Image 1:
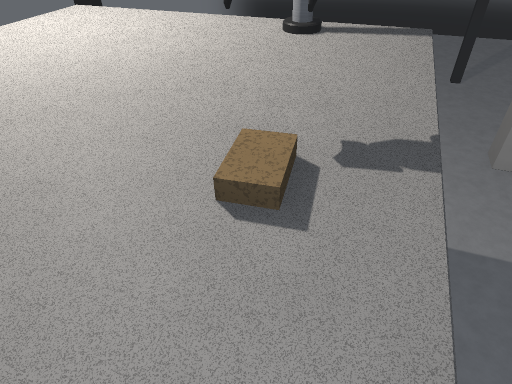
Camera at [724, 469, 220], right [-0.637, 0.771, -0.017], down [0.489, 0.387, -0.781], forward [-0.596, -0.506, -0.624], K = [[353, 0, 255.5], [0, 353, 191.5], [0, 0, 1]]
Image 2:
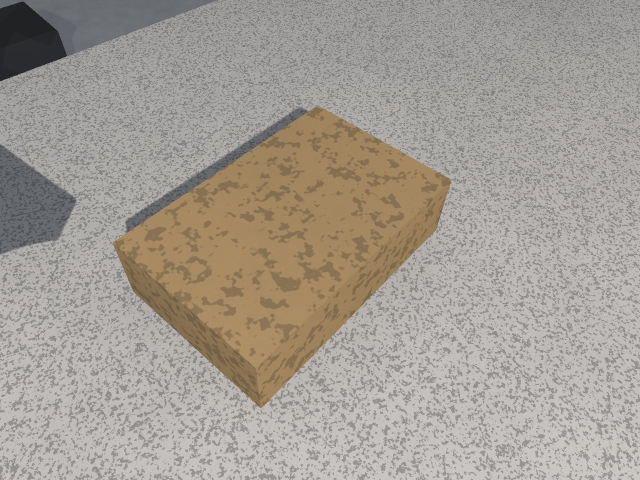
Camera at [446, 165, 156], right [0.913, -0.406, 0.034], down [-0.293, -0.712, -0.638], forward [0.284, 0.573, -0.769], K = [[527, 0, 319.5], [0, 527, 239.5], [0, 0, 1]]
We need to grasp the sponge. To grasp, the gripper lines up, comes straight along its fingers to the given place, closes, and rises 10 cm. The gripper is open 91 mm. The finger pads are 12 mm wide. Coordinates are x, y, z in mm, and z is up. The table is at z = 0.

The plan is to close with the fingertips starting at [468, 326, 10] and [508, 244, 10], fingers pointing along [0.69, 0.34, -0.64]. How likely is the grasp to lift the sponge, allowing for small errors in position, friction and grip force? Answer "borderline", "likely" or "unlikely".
likely
